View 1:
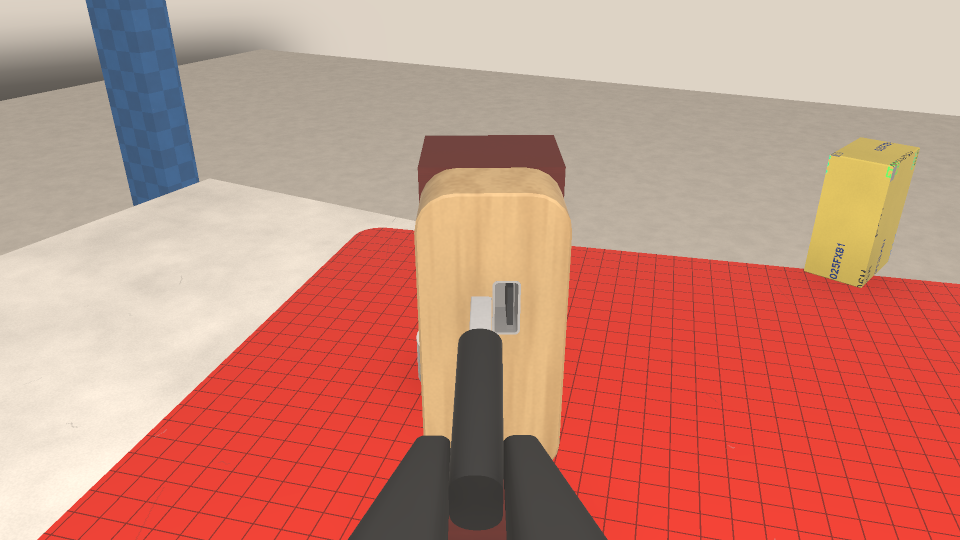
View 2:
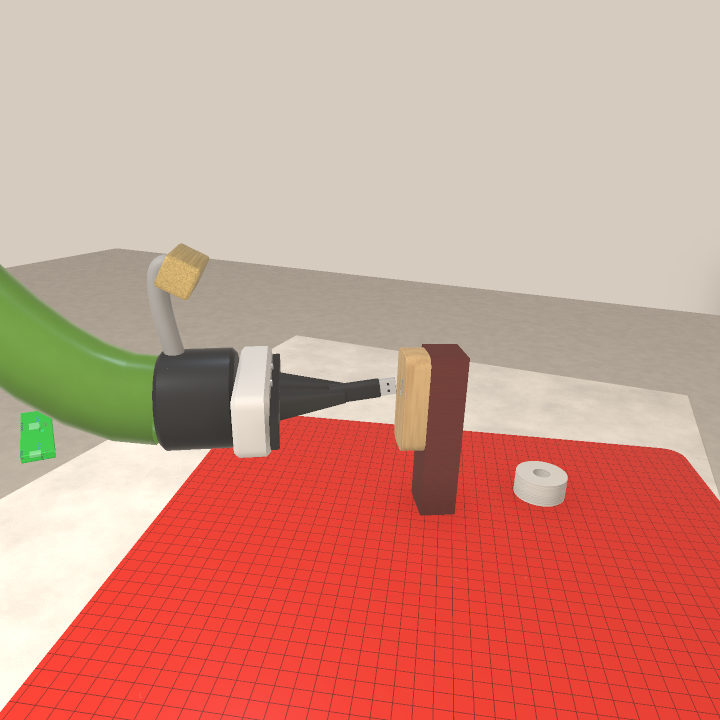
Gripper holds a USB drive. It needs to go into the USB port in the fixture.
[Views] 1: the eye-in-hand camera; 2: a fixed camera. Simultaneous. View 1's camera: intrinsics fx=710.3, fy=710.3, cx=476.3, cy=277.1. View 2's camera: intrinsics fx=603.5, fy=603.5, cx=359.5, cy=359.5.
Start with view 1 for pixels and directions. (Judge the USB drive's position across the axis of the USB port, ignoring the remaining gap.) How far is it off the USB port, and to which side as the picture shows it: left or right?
6 mm to the left

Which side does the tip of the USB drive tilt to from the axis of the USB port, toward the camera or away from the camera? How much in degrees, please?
Toward, 8.7°

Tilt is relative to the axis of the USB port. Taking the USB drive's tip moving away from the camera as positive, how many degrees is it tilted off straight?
-8.7°
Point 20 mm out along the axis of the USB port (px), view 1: (510,356)
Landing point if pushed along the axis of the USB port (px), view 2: (400,385)
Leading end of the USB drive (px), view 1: (481,317)
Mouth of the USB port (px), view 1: (506,308)
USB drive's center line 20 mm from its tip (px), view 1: (479,380)

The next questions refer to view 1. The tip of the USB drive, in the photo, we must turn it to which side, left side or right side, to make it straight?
left

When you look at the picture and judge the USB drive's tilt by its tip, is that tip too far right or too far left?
The tip is too far right.
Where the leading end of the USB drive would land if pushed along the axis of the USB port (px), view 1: (481,309)
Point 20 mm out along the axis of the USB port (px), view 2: (374,387)
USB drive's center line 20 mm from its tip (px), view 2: (369,389)
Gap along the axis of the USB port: 4 mm

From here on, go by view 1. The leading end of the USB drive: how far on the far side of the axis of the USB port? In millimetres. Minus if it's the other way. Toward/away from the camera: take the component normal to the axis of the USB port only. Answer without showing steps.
0
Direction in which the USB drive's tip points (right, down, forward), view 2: [0.99, -0.14, 0.05]
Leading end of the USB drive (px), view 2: (395,385)

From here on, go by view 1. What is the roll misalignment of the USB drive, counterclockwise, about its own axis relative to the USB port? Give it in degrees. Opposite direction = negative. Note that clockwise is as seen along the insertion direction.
0.0
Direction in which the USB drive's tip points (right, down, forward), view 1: [0.02, -0.58, 0.82]
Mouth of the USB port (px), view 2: (401,387)
